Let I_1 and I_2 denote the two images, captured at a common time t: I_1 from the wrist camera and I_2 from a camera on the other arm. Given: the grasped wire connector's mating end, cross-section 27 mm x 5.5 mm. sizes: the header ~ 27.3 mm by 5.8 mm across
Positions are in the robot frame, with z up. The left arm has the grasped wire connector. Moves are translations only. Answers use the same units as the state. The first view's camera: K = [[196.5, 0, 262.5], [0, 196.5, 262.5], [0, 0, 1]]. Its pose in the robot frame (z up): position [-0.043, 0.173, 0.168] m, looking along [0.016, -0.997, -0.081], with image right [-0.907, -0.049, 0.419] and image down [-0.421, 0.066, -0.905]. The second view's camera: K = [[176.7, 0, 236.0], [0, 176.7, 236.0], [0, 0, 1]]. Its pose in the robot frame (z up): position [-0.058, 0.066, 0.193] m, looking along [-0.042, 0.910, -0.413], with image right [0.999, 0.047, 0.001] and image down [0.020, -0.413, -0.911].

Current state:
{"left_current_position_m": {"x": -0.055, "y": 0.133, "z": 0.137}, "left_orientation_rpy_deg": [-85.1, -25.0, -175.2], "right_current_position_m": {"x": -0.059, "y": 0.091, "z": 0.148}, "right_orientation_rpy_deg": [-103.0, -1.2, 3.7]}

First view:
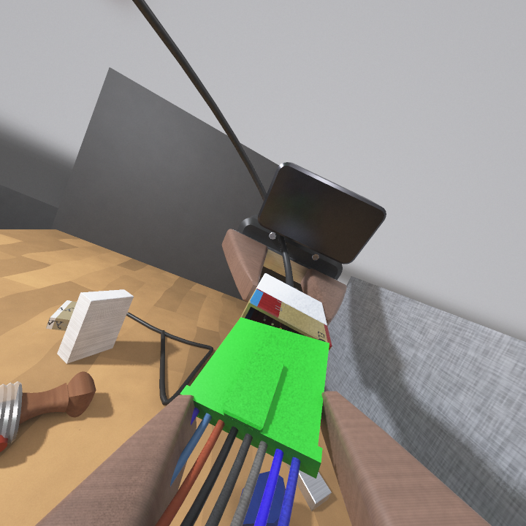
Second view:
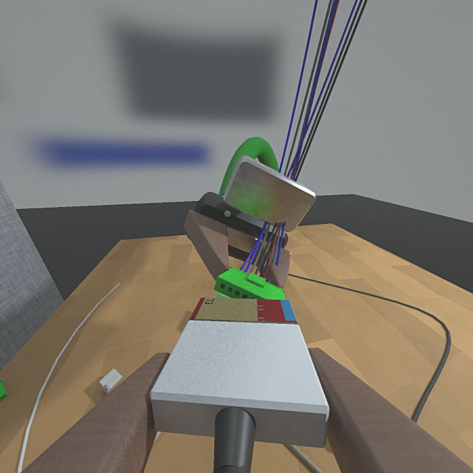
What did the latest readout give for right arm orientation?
[-103.0, -1.2, 3.7]
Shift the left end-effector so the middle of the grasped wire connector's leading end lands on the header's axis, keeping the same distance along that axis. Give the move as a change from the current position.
{"x": -0.001, "y": 0.000, "z": -0.002}
